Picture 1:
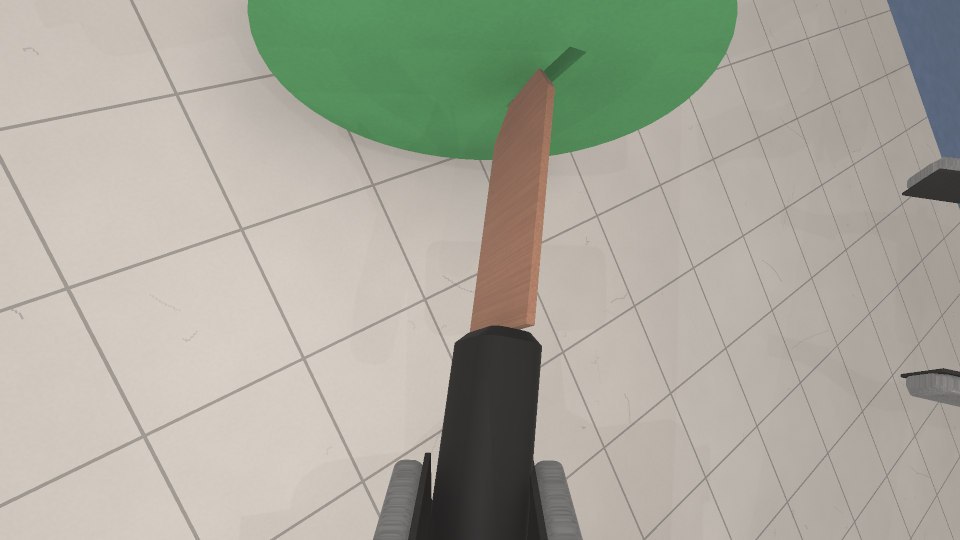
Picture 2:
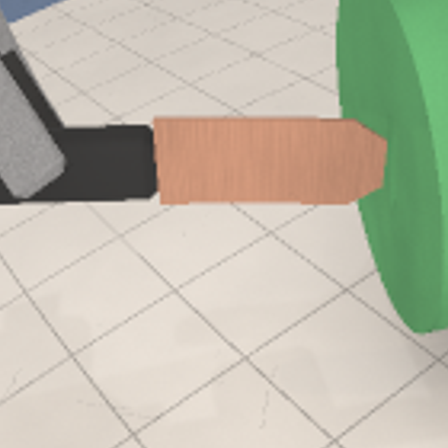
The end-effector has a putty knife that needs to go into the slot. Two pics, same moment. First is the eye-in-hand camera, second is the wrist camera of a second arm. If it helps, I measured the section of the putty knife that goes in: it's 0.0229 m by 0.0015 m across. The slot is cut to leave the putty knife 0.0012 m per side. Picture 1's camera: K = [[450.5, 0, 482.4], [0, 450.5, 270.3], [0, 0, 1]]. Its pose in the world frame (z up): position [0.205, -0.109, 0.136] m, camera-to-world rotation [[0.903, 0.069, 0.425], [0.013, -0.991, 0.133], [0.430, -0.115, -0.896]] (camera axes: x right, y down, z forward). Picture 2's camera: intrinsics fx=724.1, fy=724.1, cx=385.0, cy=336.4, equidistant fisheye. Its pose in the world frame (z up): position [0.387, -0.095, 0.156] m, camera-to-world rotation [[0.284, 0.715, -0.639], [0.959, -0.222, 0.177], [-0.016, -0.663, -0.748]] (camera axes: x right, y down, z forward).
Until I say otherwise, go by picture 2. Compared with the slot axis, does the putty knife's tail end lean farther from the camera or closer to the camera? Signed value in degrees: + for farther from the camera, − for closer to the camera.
+4

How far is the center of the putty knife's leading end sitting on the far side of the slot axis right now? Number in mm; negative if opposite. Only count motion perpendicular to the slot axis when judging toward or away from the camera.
+4

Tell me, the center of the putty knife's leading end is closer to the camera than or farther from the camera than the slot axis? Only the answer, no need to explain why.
farther

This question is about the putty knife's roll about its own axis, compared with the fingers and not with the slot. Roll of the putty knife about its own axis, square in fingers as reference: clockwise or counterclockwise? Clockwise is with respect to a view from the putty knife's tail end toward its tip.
clockwise

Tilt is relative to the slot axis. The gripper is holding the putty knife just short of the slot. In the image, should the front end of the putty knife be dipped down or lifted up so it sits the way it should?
up

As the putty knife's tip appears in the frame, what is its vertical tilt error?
Tip tilted down

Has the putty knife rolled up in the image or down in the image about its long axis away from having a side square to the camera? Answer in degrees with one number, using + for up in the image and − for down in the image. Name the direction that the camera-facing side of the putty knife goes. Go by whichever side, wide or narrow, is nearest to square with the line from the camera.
-32
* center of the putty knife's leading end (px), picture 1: (524, 87)
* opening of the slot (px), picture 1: (541, 82)
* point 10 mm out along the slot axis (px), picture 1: (541, 126)
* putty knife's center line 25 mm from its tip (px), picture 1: (513, 191)
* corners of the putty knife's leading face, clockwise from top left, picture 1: (538, 68), (542, 69), (512, 105), (509, 103)
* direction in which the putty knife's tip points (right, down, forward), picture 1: [0.12, -0.94, 0.32]
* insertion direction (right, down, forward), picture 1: [0.01, -0.99, 0.13]
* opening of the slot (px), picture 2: (392, 163)
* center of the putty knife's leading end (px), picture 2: (384, 163)
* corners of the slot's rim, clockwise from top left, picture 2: (389, 112), (394, 120), (395, 210), (390, 201)
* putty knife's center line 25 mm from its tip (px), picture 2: (277, 161)
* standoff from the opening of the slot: 1 mm
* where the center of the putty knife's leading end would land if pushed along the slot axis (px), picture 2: (388, 163)
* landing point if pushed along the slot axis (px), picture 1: (524, 83)

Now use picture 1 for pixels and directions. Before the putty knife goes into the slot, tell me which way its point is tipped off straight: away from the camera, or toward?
Away

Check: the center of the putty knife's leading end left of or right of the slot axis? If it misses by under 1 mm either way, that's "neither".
left

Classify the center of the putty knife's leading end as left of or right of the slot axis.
left
